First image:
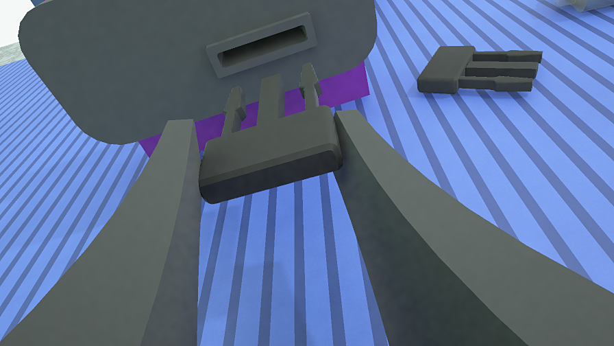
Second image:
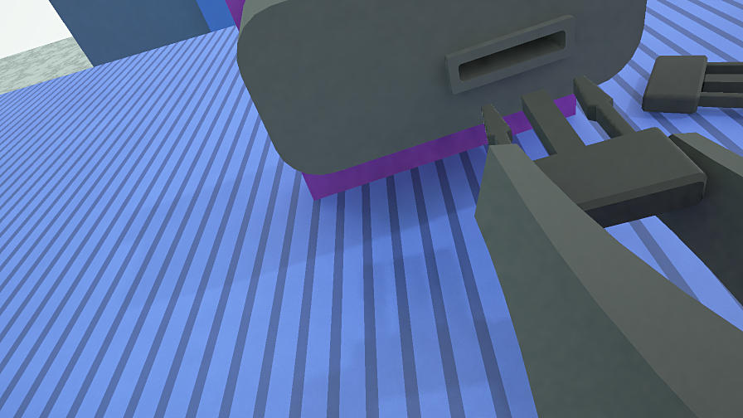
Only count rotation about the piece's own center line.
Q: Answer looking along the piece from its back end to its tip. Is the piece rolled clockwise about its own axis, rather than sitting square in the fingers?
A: No
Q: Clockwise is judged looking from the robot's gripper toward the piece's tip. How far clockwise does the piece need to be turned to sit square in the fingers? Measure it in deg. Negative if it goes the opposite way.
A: 20.6
